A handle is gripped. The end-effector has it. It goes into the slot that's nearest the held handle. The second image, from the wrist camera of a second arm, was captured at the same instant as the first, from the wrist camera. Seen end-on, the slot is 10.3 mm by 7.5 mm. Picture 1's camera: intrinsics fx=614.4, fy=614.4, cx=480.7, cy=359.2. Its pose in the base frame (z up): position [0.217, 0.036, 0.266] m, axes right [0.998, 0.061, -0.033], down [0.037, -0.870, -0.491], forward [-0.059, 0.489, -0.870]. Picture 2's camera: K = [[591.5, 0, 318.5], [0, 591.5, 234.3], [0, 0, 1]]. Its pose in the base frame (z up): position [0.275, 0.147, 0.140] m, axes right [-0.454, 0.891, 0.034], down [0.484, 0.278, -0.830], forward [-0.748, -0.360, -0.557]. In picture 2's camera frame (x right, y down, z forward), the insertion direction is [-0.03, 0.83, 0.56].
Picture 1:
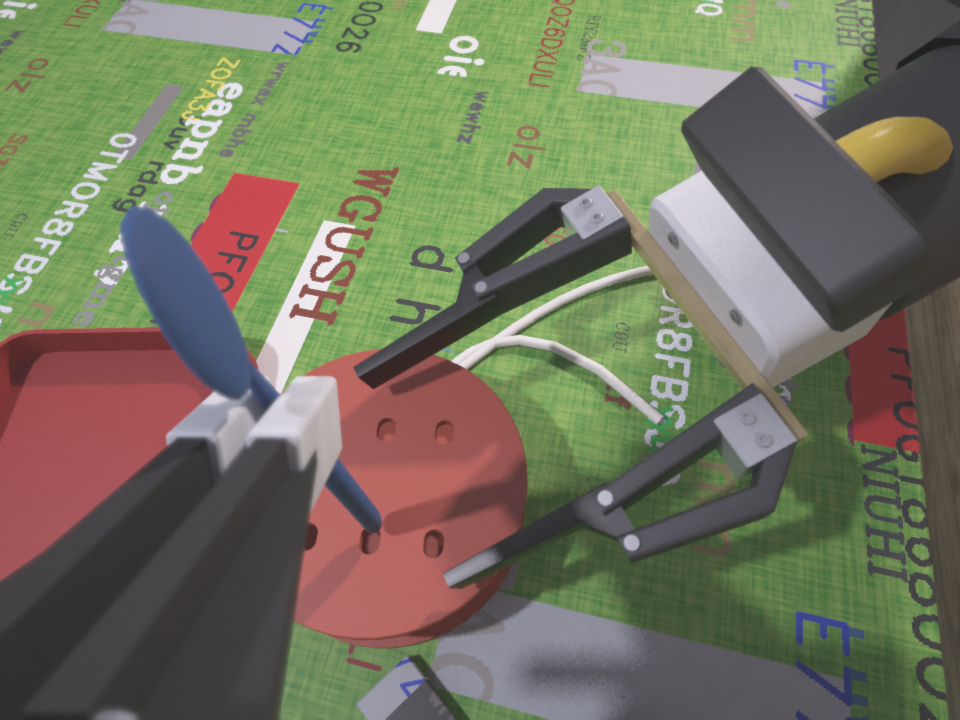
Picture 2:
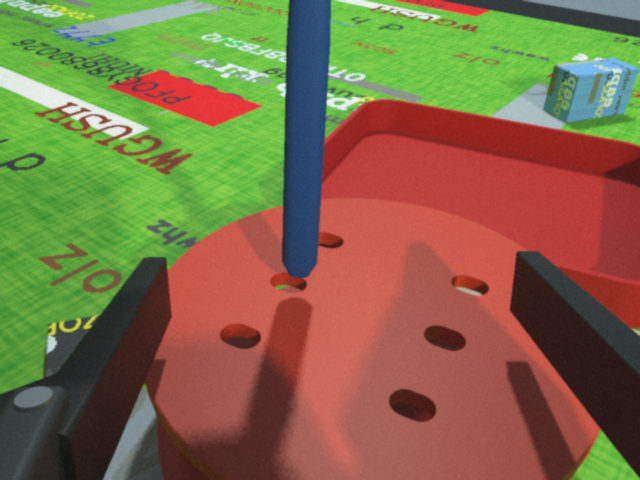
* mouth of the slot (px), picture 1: (369, 540)
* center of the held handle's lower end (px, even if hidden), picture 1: (374, 523)
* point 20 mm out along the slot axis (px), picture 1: (358, 526)
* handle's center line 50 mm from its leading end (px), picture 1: (337, 478)
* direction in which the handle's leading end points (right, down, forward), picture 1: [0.07, 0.49, 0.87]
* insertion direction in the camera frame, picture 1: [0.03, 0.49, 0.87]
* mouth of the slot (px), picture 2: (288, 282)
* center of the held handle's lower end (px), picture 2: (299, 273)
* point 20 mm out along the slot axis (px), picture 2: (288, 220)
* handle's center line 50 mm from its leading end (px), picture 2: (306, 83)
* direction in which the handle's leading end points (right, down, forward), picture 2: [-0.05, 0.85, 0.53]
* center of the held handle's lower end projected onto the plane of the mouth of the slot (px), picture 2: (298, 292)
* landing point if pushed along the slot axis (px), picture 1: (378, 528)
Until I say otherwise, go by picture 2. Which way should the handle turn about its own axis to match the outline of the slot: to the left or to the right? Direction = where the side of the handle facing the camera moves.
left
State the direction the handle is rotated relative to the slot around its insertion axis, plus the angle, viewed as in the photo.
counterclockwise, 21°
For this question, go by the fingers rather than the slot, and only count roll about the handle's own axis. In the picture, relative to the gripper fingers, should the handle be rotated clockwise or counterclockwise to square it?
It should be rotated clockwise.
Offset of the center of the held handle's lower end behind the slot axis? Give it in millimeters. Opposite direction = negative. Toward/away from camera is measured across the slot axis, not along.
-4
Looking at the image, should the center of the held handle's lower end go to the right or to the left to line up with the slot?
left
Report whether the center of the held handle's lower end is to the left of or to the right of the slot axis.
right
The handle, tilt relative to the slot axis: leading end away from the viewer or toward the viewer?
toward
